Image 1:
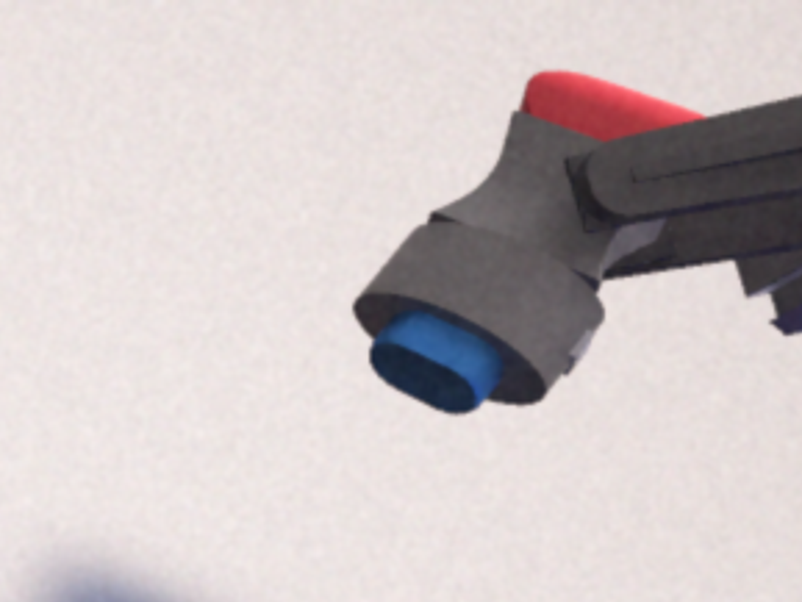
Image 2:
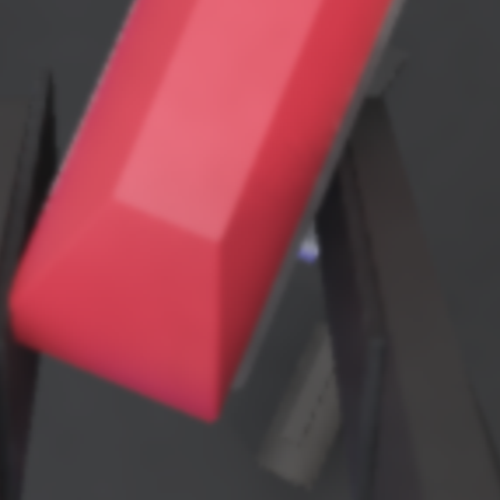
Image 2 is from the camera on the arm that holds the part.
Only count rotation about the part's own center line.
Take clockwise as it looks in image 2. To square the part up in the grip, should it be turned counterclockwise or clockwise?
Counterclockwise

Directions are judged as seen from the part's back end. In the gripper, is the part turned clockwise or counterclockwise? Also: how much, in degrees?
Clockwise, 23°

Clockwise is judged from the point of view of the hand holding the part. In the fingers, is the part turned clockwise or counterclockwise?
Clockwise

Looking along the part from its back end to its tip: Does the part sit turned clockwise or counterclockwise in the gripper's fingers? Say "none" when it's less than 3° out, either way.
Clockwise
